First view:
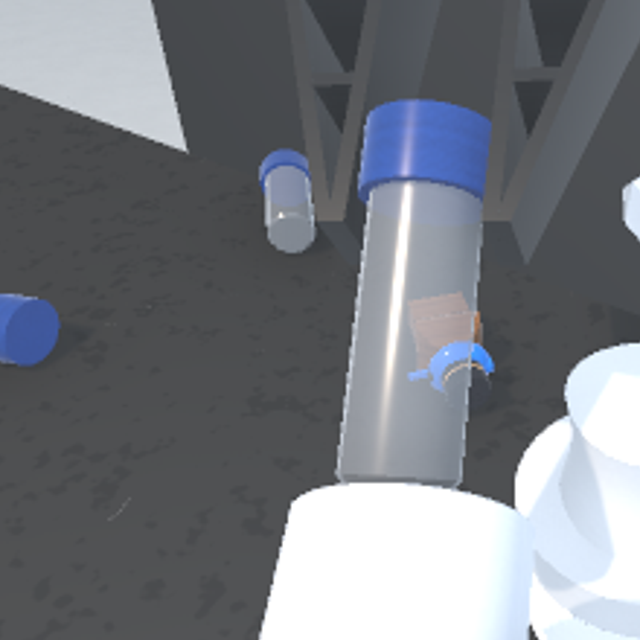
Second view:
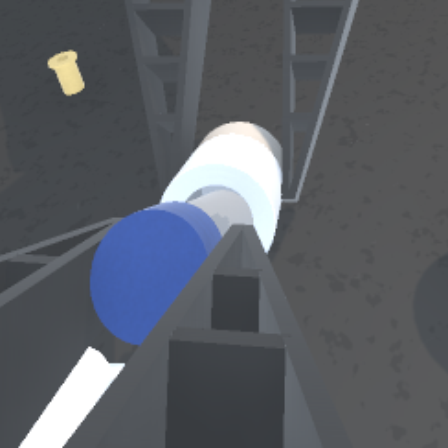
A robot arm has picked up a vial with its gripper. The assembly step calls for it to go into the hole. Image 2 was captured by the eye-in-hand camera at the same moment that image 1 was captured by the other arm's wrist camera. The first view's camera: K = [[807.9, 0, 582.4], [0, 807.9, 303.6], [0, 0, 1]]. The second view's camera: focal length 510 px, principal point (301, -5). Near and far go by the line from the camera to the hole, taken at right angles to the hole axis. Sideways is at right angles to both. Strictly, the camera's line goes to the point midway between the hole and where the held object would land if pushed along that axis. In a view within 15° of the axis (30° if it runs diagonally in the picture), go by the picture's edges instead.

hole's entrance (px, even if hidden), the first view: (415, 521)
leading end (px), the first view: (398, 485)
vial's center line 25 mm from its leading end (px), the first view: (416, 306)
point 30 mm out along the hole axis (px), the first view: (445, 327)
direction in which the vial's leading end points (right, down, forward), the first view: [-0.05, 0.97, -0.24]
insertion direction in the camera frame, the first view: [-0.05, 0.85, -0.52]
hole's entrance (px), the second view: (216, 221)
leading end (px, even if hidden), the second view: (222, 223)
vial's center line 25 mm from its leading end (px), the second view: (195, 242)
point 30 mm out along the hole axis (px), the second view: (185, 289)
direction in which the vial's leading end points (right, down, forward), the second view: [0.08, 0.27, 0.96]
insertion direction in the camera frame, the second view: [0.05, -0.04, 1.00]
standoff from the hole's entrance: 4.4 mm
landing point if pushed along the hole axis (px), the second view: (225, 215)
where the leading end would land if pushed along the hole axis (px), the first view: (393, 517)

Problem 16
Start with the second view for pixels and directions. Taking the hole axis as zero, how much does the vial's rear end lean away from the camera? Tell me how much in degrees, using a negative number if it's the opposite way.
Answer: -15

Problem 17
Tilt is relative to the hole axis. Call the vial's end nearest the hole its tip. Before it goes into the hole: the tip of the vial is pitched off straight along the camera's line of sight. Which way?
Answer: Away from the lens

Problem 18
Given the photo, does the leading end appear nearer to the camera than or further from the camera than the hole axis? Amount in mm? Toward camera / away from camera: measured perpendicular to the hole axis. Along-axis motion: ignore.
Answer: 2.5 mm nearer

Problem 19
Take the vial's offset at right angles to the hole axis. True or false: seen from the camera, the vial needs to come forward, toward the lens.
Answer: False

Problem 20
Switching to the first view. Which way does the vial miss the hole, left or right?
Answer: left

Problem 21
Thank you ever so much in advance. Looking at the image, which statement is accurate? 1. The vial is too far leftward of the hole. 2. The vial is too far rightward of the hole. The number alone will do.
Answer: 1
